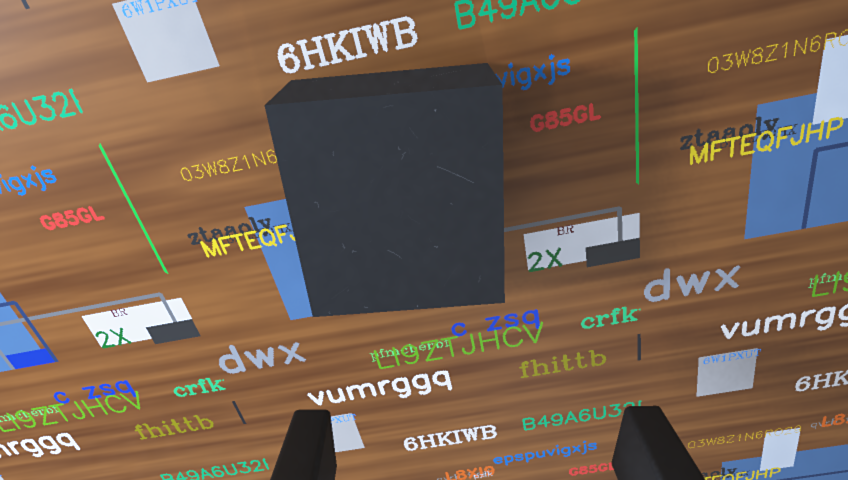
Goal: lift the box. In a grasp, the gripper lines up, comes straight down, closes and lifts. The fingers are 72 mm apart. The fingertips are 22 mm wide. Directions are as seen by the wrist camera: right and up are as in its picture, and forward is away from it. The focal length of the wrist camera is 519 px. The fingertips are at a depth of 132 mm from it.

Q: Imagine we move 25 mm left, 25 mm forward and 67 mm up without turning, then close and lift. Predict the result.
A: It's held firmly, and lifts cleanly.

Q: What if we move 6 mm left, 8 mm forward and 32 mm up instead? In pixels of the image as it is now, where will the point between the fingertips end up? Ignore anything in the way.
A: [449, 306]

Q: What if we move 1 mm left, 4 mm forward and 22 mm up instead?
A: [468, 347]

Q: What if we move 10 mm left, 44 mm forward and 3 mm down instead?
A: [432, 397]

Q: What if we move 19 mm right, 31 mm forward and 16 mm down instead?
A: [526, 451]
